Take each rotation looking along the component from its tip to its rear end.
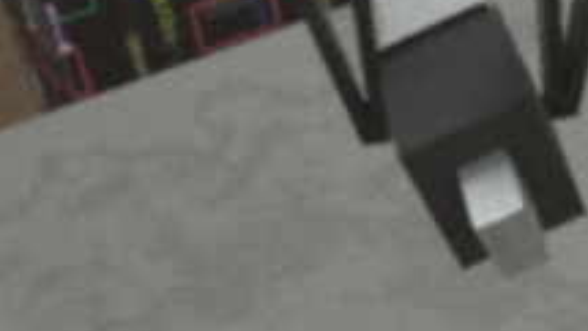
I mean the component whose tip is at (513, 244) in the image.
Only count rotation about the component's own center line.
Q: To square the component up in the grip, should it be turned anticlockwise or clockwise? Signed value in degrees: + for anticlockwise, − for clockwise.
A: -19.1
